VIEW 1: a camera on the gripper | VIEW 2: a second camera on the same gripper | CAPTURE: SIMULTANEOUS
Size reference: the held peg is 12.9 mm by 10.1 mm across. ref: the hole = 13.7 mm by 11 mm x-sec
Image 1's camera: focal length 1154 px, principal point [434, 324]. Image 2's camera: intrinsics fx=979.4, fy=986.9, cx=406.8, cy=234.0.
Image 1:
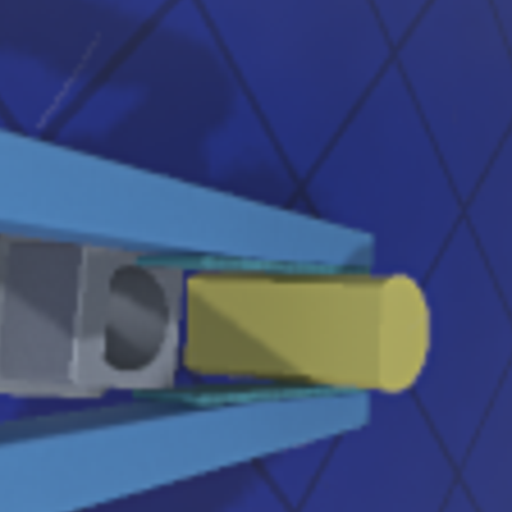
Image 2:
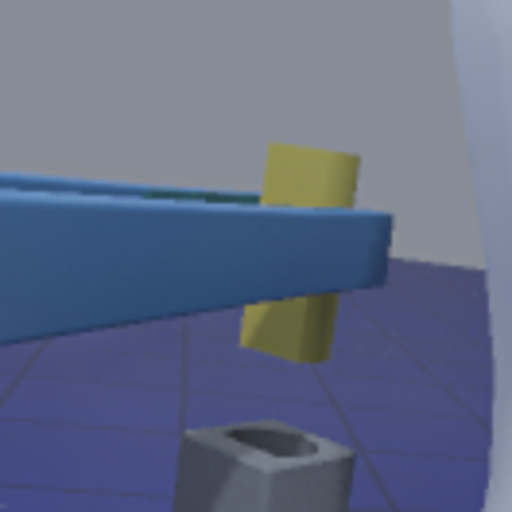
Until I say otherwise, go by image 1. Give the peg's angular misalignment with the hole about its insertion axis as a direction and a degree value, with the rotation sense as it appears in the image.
anticlockwise 5.2 deg
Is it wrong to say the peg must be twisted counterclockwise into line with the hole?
Yes
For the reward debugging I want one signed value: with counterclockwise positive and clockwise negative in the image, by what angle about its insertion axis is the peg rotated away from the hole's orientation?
5.2°
